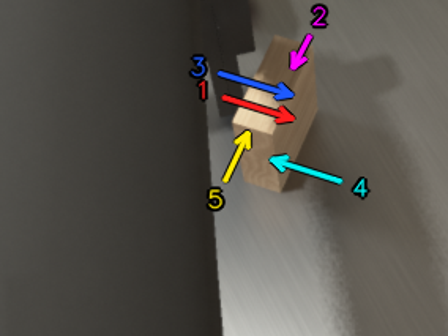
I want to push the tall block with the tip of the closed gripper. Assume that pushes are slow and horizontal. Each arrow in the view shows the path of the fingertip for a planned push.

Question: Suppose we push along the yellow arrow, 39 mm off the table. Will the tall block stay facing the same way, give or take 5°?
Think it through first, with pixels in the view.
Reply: The push goes from (225, 180) to (247, 133).
In the view, it goes mostly up.
The center of mass is at (277, 115).
The push's line passes left of the center of mass.
Pushing up, left of the center of mass, turns it clockwise.
Answer: No
